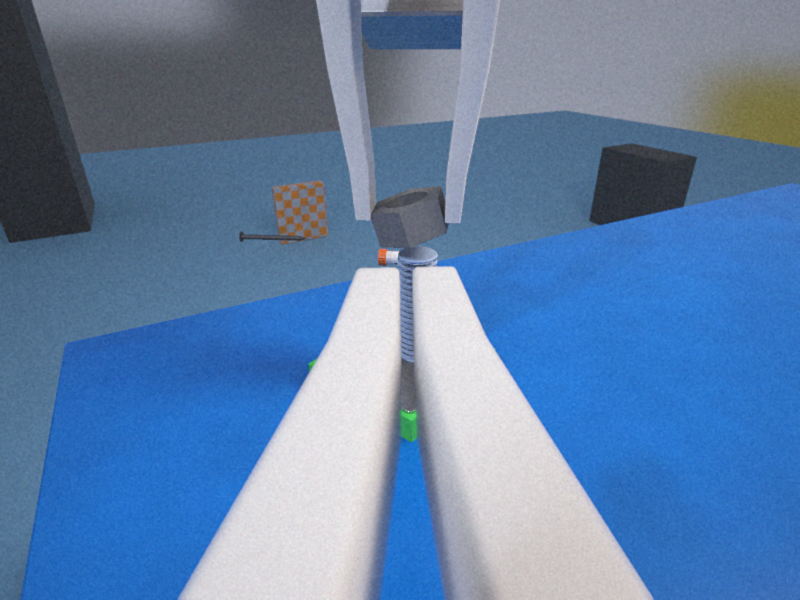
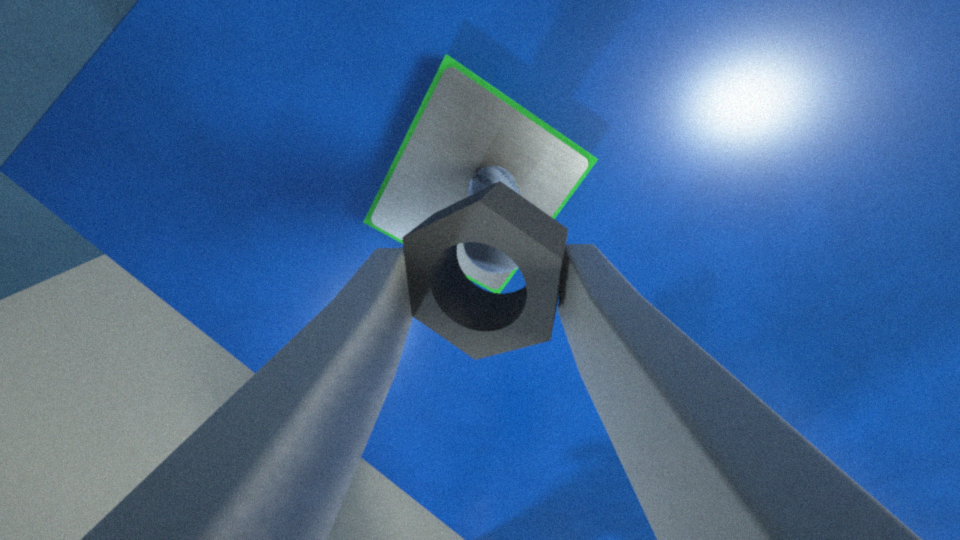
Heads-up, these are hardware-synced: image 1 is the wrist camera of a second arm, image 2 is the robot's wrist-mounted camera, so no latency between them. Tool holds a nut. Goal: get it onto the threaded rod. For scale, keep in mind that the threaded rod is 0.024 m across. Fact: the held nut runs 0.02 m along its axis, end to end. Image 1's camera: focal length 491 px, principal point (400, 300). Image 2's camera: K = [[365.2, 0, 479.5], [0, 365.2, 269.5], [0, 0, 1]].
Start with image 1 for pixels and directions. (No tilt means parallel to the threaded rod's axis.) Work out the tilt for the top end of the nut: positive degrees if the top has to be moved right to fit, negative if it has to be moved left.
+16°
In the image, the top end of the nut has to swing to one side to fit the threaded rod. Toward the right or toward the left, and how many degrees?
Toward the right, 16°
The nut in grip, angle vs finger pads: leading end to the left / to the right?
right
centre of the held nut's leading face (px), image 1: (415, 233)
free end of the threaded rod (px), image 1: (417, 253)
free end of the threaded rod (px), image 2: (498, 242)
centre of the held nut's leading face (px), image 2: (496, 256)
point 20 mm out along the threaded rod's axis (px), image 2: (501, 269)
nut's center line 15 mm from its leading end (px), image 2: (482, 279)
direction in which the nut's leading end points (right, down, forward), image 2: [0.28, -0.43, 0.86]
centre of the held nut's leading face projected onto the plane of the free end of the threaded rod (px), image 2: (495, 241)
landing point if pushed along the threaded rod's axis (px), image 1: (415, 252)
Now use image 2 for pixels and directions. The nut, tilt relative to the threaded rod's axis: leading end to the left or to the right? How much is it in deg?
16 degrees right
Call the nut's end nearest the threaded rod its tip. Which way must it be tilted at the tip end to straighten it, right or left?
left
